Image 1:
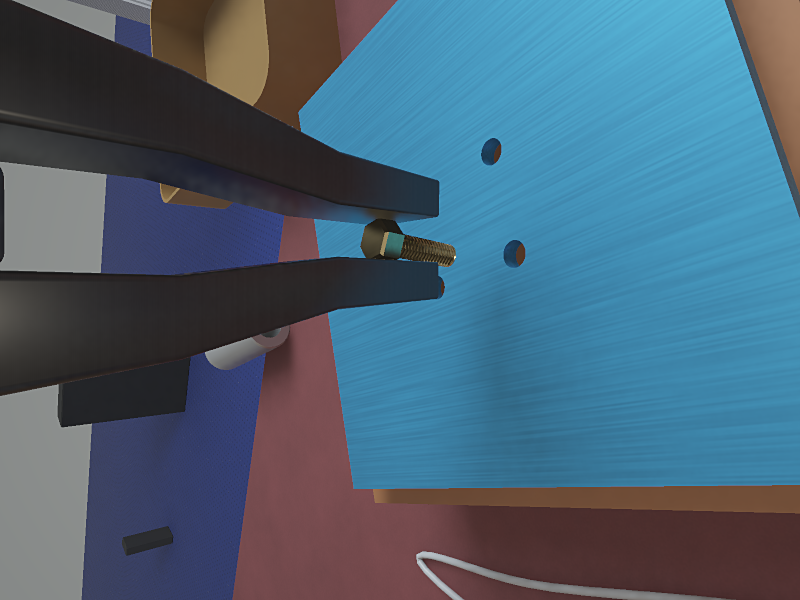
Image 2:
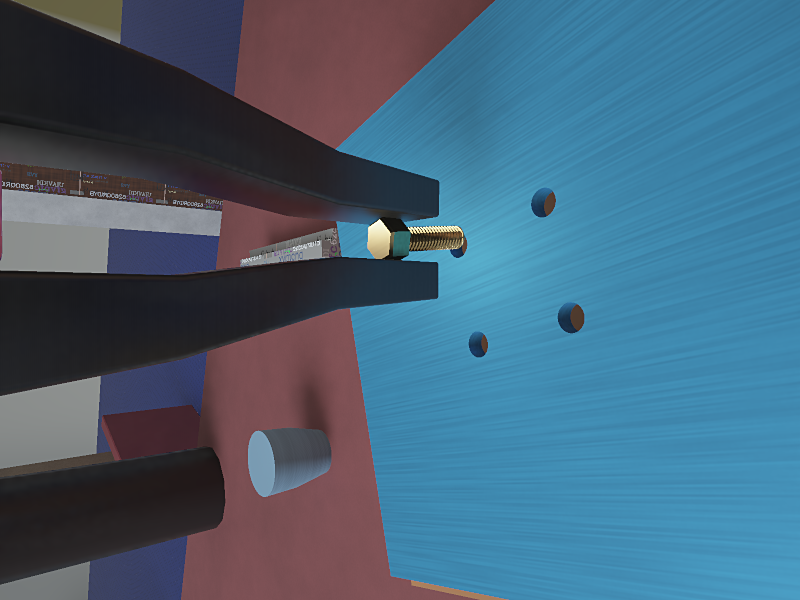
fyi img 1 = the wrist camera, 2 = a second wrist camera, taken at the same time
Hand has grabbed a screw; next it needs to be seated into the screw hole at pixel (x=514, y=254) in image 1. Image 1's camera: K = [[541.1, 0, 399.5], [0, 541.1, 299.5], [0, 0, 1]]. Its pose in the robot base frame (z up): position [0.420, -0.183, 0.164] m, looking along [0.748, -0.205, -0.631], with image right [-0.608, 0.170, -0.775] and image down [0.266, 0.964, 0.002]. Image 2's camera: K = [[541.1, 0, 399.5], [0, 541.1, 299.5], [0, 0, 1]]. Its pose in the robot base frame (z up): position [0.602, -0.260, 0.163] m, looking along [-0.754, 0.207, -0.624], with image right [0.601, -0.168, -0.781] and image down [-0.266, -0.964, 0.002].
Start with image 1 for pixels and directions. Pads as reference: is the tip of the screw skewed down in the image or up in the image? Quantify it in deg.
Down, 6°

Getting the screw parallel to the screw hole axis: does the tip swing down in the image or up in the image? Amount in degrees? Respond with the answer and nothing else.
Up, 6°

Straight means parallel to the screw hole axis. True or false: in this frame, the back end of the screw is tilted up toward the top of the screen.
True

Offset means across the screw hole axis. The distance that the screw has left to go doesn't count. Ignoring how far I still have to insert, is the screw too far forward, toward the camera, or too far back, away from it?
It's too far back.

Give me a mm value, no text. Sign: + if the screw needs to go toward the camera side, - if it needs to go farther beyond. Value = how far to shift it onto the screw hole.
11.3

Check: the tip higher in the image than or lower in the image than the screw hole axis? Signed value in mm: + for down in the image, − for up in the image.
1.7

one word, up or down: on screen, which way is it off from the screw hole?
down
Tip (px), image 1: x=448, y=256
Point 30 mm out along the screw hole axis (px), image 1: x=425, y=246
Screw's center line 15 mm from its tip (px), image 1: x=403, y=246
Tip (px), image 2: x=456, y=237
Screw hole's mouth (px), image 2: x=458, y=245
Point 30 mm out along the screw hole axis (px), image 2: x=370, y=237
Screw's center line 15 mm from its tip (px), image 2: x=410, y=239
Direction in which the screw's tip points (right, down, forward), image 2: [0.78, -0.10, 0.62]
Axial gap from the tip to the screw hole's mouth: 11.9 mm
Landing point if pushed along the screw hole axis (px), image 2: x=488, y=240
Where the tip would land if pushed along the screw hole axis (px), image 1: x=480, y=258
